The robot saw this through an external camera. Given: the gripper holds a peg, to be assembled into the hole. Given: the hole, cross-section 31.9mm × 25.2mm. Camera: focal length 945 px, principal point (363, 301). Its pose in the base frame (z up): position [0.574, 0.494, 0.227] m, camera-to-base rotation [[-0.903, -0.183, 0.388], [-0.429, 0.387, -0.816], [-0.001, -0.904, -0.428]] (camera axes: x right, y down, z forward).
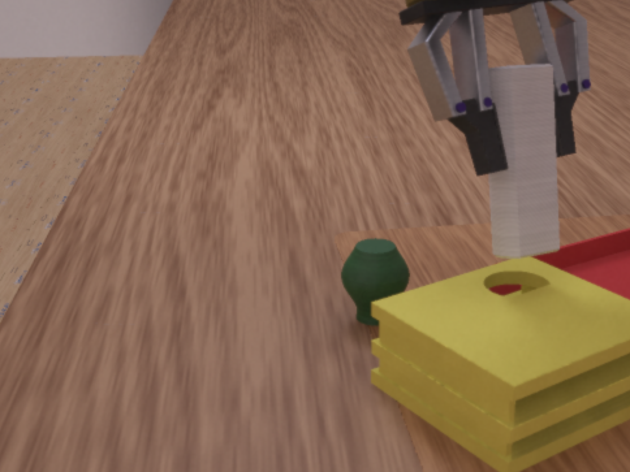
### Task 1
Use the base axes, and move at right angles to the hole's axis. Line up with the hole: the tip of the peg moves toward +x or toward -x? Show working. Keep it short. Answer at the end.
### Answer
Move to the right ≈ -3.2 mm, along [-0.97, -0.26, 0.00]
Move further from the camera ≈ 3.1 mm, along [0.26, -0.97, 0.00]
x: -3.2 × -0.97 + 3.1 × 0.26 = 3.9 mm
Final answer: +x

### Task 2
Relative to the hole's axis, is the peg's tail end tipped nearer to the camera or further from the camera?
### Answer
Further

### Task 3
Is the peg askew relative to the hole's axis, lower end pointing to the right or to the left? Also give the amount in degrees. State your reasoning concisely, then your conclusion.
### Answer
Lower end at (526, 253)
50 mm back along its center line: (521, 144)
If it were straight, that would be at (534, 148)
The difference has a component of 13.6 px to the left
At about 2.26 px/mm, that's 13.6 / 2.26 = 6.0 mm
Its tail end leans asin(6.0 / 50) = 7° that way, so its lower end points to the right
Final answer: 7 degrees right

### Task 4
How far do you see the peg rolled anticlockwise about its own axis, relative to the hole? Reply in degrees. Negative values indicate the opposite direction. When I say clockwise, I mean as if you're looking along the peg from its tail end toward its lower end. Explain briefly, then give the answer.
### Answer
Across its lower end, its midline runs from (504, 258) to (548, 249)
Matched to the hole, that would run from (504, 258) to (548, 249)
So it's rolled about 0°
Final answer: 0

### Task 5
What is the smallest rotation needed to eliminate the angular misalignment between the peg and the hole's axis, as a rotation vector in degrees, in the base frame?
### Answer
[-11, -10, 0]

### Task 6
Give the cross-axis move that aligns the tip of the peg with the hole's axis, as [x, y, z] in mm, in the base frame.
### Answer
[3.9, -2.2, 0.0]

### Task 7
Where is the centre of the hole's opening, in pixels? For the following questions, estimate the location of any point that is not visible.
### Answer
(517, 284)

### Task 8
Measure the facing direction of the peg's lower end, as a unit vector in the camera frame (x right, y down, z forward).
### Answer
[0.08, 0.98, 0.19]
